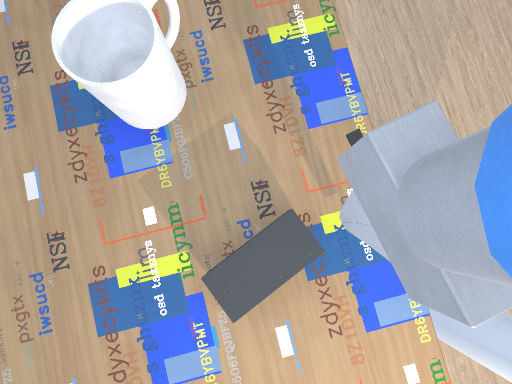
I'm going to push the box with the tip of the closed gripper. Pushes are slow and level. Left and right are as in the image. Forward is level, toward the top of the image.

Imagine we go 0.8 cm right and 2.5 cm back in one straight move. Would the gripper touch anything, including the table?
No.
